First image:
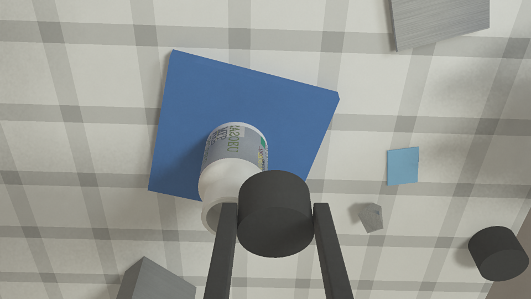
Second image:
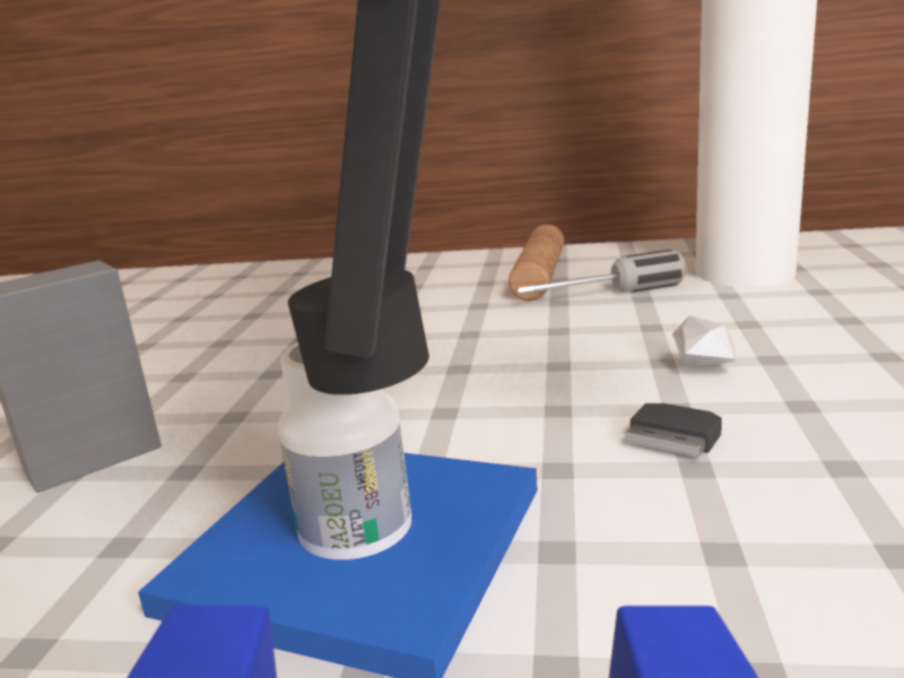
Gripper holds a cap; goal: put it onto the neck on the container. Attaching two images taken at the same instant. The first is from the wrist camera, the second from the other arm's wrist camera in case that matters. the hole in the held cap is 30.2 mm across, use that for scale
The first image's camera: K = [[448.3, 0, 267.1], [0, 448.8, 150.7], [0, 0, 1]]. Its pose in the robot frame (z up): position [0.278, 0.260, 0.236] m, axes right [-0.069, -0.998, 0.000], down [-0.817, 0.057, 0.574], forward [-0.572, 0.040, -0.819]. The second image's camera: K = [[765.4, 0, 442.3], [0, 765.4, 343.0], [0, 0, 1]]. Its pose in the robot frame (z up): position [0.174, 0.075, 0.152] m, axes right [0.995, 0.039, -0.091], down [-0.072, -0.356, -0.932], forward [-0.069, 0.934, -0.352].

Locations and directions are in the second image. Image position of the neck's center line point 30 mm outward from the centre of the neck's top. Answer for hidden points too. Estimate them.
(313, 253)

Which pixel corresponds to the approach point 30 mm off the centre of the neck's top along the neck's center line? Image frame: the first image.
(225, 266)

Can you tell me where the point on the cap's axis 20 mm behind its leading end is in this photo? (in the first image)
(275, 228)

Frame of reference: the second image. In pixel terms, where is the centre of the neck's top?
(328, 349)

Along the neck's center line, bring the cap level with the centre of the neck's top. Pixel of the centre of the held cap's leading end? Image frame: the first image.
(274, 192)

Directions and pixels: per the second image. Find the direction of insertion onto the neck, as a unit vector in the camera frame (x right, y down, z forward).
[0.09, 0.93, 0.35]

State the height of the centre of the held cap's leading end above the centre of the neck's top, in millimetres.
2.5 mm

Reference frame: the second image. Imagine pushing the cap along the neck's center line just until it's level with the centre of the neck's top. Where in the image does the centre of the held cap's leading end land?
(370, 375)

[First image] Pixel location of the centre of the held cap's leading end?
(274, 195)

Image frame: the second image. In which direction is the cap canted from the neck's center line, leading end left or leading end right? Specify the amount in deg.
right, 5 degrees

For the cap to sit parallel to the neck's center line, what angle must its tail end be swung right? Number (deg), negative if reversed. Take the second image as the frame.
5

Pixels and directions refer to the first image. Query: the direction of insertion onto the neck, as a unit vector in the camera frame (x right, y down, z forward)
[0.00, -0.57, 0.82]

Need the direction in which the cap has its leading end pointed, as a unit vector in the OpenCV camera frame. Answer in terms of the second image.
[0.17, 0.92, 0.36]

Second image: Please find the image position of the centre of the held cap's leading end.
(369, 367)

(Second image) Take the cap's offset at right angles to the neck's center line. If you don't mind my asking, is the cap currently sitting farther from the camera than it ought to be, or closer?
closer

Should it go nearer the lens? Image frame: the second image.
No

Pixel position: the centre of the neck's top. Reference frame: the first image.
(229, 219)
